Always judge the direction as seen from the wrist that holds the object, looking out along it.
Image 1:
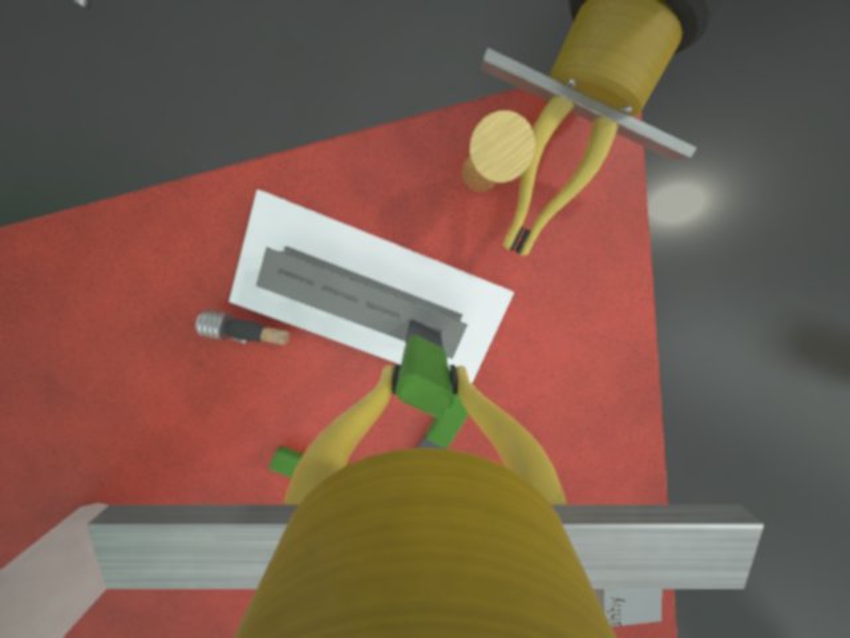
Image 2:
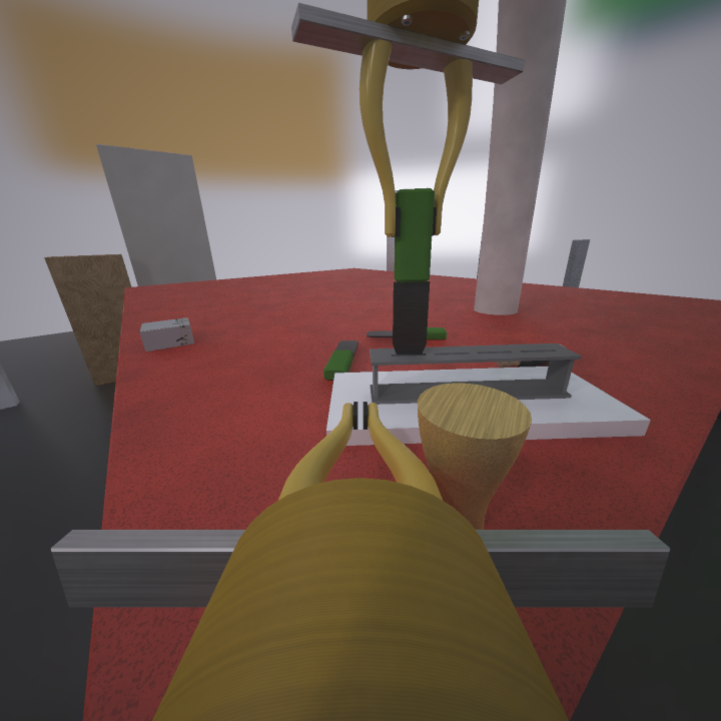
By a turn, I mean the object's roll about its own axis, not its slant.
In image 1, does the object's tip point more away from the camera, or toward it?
Away
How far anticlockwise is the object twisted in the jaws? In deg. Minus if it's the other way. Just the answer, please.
-27.5
